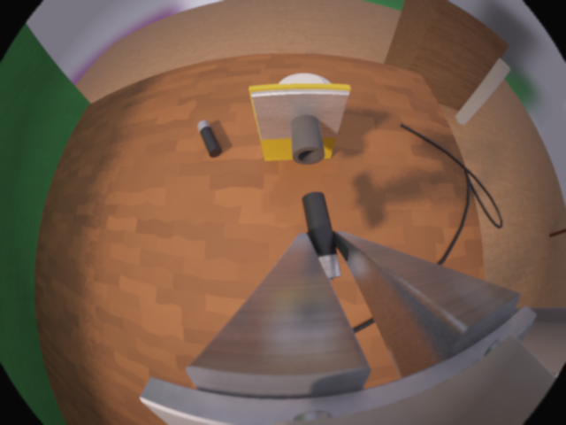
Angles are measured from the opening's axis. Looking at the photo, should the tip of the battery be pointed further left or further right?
It should be pointed further right.
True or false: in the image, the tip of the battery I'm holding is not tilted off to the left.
False
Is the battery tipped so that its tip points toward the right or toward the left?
Its tip points toward the left.
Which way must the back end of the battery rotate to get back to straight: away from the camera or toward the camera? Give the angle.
Away from the camera, 5°
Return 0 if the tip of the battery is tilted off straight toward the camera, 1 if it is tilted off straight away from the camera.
1
